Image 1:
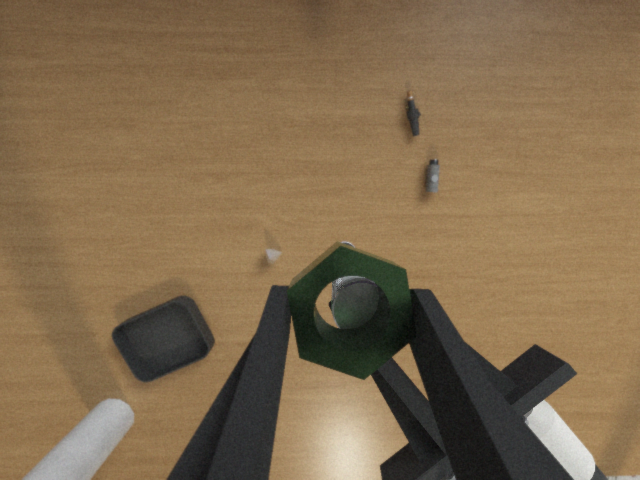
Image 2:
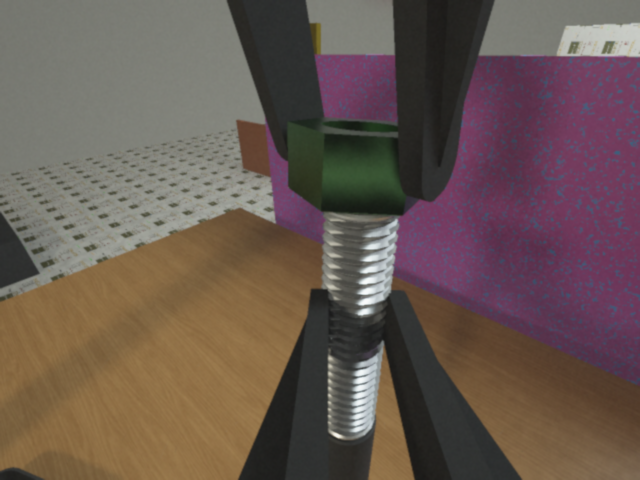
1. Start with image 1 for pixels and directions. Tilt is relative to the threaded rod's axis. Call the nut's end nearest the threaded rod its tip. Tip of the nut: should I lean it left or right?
Right.

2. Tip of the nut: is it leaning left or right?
Left.

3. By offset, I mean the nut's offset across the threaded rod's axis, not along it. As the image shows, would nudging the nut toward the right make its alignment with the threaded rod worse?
No

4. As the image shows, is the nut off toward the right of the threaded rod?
No

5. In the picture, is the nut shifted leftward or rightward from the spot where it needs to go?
It's shifted leftward.

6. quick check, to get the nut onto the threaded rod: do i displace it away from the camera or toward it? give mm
away from the camera, 5.4 mm

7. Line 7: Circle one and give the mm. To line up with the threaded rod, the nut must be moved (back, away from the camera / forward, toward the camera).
Back, away from the camera, 5.4 mm
